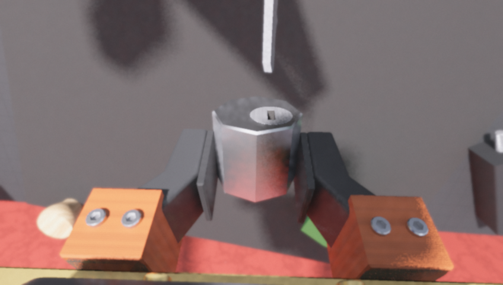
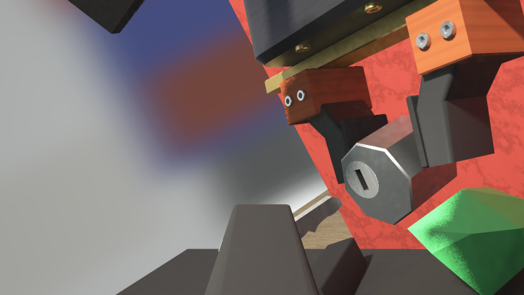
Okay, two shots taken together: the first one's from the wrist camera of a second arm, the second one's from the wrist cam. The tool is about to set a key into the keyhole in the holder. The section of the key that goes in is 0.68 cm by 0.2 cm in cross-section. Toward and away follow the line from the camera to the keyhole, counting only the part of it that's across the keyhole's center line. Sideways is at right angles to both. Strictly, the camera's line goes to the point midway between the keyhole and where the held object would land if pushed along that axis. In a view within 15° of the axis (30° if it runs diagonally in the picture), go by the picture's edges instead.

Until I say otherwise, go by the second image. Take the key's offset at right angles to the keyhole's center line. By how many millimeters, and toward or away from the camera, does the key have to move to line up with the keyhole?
0.8 mm away from the camera.
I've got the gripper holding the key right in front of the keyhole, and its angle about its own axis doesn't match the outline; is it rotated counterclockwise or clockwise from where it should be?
It's rotated 15° clockwise from where it should be.
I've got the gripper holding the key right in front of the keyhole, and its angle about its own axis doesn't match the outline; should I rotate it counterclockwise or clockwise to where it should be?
Rotate it 15° counterclockwise.
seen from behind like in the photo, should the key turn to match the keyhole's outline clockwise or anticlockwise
anticlockwise
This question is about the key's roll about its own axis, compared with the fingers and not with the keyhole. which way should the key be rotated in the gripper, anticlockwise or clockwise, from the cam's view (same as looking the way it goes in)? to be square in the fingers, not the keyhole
clockwise
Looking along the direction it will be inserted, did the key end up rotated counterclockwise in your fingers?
Yes
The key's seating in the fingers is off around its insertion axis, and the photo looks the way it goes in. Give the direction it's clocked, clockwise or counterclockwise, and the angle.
counterclockwise, 25°
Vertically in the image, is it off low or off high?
Low
